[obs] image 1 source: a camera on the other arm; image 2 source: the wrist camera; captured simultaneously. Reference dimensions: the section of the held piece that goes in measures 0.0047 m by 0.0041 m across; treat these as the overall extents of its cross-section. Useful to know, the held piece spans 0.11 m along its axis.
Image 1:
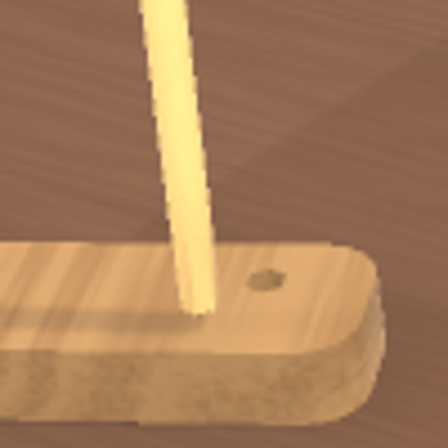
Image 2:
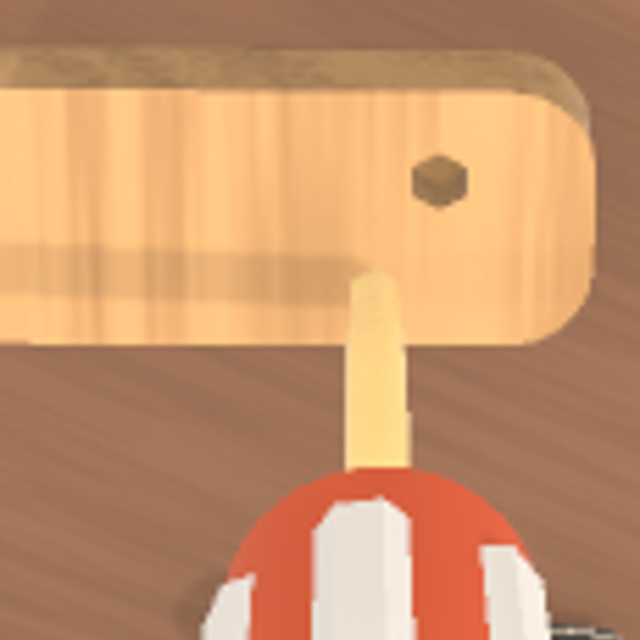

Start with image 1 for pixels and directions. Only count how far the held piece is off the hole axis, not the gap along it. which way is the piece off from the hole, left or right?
left

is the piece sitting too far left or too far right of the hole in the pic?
too far left

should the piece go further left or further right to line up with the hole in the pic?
further right

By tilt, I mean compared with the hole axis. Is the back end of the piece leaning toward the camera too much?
No

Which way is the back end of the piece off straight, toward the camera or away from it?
Away from the camera, by 3°.

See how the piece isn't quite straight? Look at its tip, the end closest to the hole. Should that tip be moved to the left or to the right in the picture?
Right

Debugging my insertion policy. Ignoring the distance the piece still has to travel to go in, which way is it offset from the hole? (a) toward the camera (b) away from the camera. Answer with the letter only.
a

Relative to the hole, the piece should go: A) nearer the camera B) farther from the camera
B

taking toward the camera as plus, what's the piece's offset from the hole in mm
+7 mm
